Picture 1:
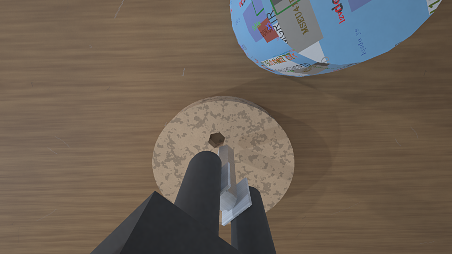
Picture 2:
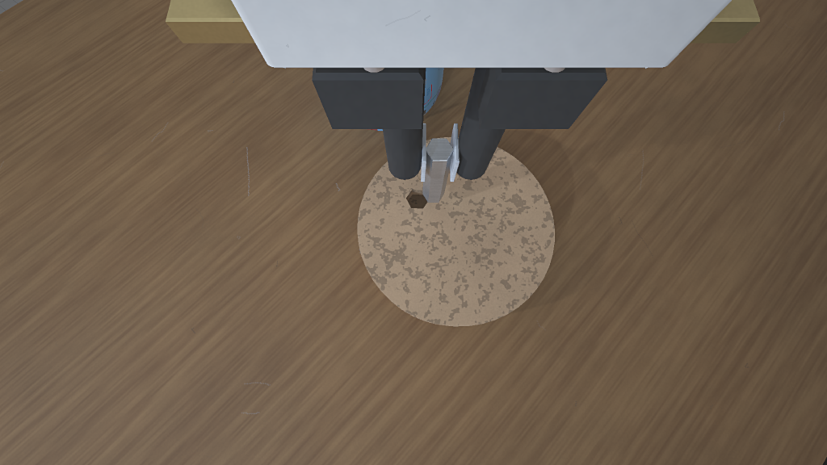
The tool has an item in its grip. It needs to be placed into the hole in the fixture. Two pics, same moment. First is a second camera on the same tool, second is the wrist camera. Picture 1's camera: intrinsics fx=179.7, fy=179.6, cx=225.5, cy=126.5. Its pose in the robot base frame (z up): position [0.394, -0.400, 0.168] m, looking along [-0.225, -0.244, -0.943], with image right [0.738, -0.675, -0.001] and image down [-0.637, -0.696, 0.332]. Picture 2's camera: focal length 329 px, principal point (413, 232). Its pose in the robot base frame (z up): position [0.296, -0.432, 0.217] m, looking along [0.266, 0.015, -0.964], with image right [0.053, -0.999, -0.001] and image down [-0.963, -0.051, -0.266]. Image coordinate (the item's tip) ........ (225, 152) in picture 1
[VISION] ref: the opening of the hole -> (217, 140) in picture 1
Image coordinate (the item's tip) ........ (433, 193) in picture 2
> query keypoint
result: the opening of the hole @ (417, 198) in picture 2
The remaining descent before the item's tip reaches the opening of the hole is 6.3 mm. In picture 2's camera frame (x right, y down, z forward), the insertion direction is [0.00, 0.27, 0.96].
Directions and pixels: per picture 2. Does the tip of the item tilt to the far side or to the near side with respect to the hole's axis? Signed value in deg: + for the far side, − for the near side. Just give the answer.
0
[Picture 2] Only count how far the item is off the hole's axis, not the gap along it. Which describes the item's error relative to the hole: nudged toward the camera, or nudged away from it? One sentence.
It's nudged away from the camera.
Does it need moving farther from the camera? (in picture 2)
No.
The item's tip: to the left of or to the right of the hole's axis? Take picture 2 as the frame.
right
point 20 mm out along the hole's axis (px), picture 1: (215, 155)
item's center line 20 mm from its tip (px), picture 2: (435, 176)
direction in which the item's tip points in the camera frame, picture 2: [0.01, 0.26, 0.96]
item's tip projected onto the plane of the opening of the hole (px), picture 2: (432, 198)
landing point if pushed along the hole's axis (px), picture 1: (225, 147)
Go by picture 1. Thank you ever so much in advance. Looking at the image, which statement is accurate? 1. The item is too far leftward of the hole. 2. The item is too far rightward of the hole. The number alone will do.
2
